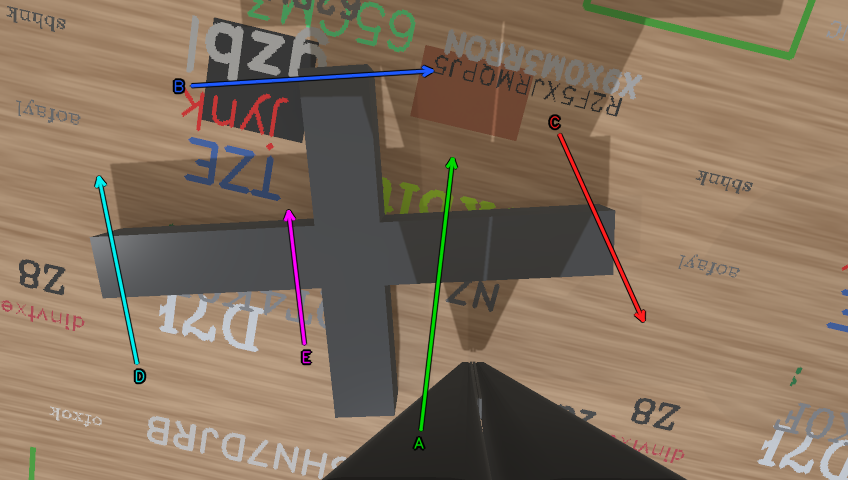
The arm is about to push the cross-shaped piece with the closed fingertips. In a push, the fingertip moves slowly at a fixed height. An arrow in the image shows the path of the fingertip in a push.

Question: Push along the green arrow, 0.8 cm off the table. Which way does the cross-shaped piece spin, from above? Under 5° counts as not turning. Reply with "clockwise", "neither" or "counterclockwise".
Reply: counterclockwise
